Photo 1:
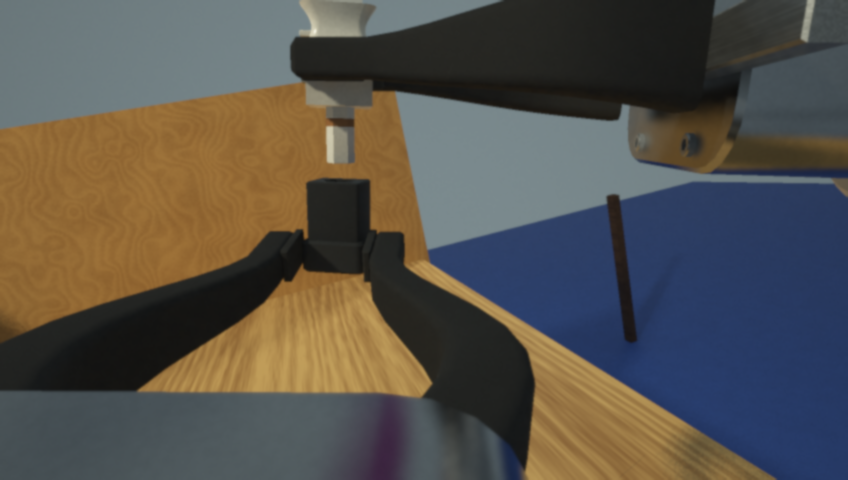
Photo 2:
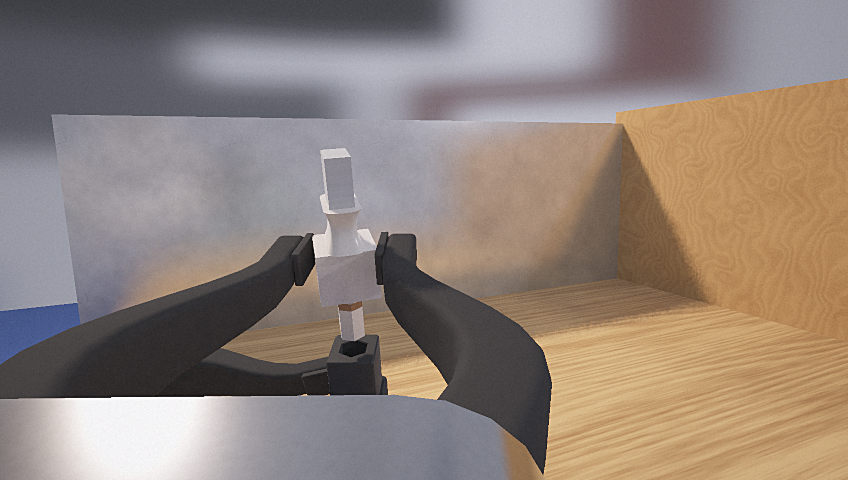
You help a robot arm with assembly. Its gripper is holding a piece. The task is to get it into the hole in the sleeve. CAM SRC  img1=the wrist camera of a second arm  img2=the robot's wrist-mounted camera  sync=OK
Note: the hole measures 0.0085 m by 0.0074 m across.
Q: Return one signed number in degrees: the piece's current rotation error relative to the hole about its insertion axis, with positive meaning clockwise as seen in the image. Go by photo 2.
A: -17
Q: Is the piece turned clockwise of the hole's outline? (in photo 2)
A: No.
